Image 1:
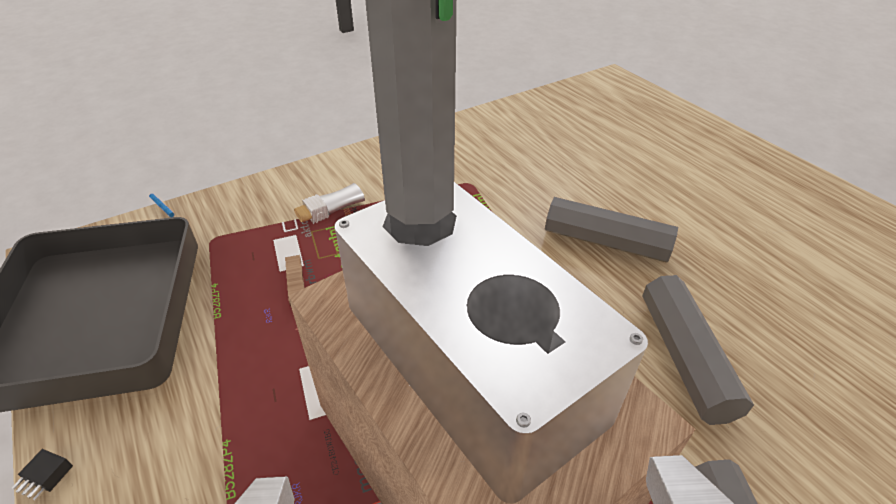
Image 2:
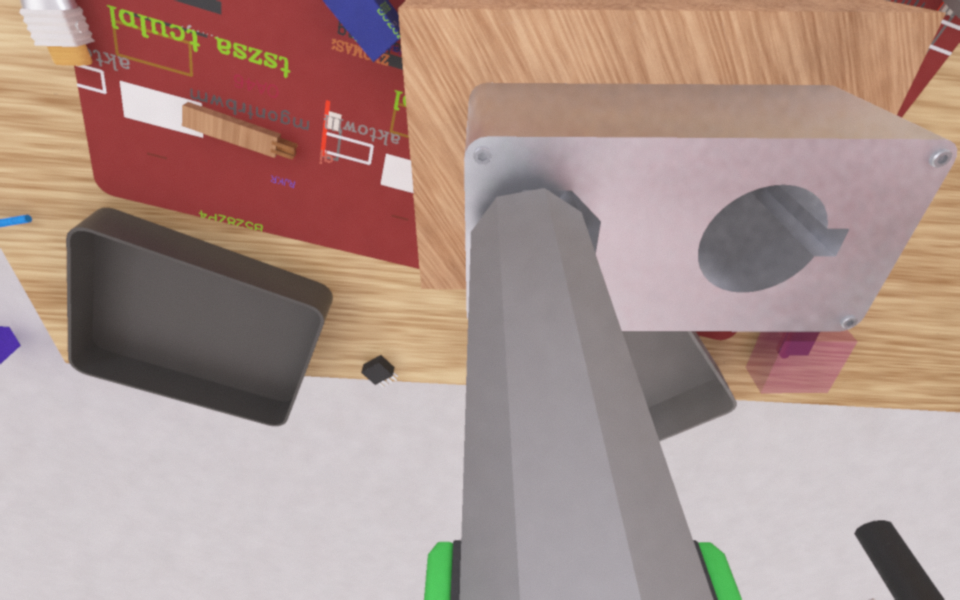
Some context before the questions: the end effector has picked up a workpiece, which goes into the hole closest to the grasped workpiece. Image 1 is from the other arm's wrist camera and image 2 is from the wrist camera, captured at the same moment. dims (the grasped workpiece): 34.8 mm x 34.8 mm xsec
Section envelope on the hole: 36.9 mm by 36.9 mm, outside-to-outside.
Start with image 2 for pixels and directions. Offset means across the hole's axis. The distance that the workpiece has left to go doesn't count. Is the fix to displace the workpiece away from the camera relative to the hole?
Yes

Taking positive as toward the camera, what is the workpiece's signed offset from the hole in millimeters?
+4.9 mm

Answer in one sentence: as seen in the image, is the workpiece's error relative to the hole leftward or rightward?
Its error is leftward.

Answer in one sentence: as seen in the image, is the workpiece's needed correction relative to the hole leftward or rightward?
Its needed correction is rightward.

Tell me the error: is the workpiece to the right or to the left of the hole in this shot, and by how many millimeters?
To the left, 4.6 millimeters
